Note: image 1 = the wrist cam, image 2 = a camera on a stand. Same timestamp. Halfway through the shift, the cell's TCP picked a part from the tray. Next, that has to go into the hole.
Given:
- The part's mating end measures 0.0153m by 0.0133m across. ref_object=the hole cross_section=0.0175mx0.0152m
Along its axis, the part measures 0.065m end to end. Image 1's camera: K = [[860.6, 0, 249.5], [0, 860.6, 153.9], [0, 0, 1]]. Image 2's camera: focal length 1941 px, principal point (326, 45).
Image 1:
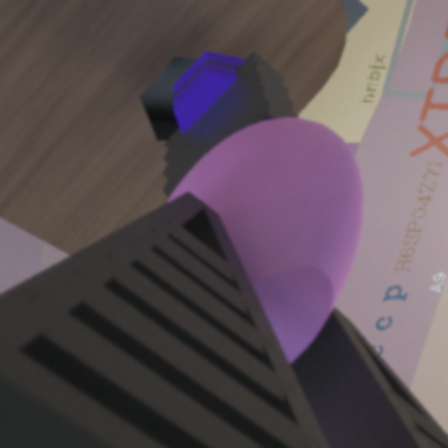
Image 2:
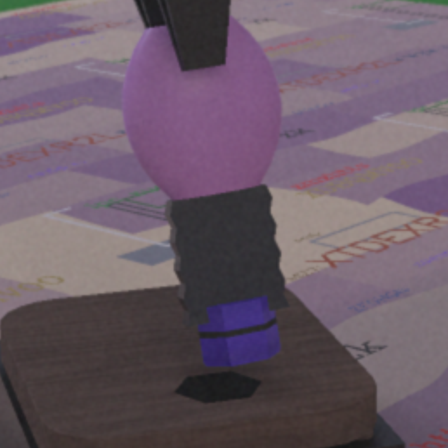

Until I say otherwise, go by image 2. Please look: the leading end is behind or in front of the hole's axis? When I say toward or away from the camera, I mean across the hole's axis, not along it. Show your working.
Image 2: leading end at (243, 358), hole at (218, 386)
Image 1: leading end at (220, 93), hole at (190, 101)
Let g be the gap along the axis, d the offset away from image 2's camera, and s the offset to the right in image 2
s ≈ 4.9 mm
In image 2 it looks 5.1 mm out along the axis: 0.93 g + 0.36 d = 5.1
In image 1 it looks 1.2 mm out along the axis: 0.48 g - 0.87 d - 0.11 s = 1.2
Solving: g = 5.2 mm, d = 0.8 mm
Final answer: Behind
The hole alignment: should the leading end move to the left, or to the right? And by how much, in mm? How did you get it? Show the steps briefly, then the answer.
Leading end at (243, 358), hole at (218, 386)
Gap along the axis ≈ 5.2 mm
Pushed straight in, it lands at (243, 384)
Its miss has a component of 25.5 px to the right
Scale that way ≈ 5.21 px/mm
Offset = 25.5 / 5.21 = 4.9 mm
Final answer: 4.9 mm left
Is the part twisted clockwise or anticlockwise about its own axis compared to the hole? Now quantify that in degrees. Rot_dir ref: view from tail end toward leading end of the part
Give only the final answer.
1 deg clockwise
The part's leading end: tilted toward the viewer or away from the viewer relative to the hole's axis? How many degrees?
12 deg toward
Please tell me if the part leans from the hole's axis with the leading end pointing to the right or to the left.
Right
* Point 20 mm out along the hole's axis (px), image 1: (224, 158)
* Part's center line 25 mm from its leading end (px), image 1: (230, 155)
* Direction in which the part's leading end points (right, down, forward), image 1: [-0.08, -0.40, 0.91]
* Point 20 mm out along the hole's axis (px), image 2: (215, 287)
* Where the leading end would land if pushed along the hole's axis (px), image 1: (211, 80)
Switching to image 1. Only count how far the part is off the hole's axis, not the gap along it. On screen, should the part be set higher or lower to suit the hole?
lower
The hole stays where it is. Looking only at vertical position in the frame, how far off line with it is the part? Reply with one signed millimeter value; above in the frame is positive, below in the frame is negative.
+3.3 mm
